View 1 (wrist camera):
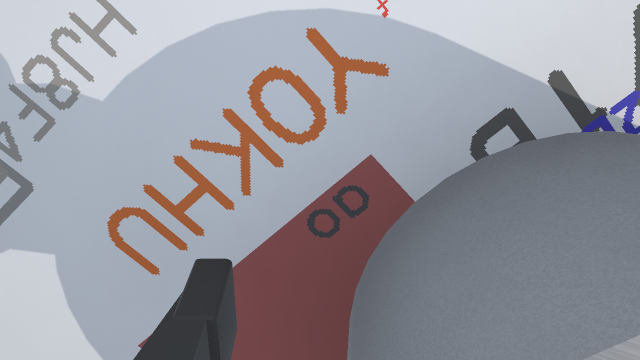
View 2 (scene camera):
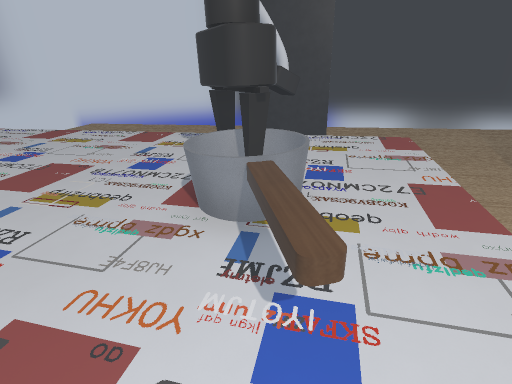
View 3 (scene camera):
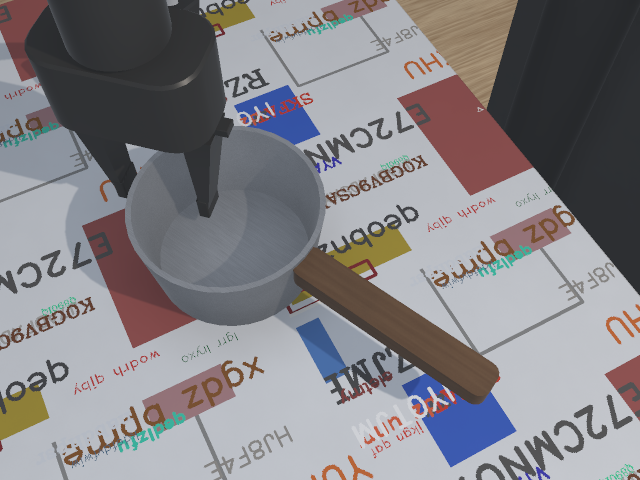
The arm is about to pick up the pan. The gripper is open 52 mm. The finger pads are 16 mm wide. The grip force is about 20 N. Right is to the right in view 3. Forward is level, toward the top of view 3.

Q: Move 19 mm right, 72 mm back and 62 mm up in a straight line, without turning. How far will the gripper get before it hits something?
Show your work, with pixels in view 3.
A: Path of the gripper's tip: (168, 196) to (170, 239)
Height above the table: 17 mm to 79 mm
After 51 mm, a finger hits the pan at (132, 185).
Answer: About 51 mm
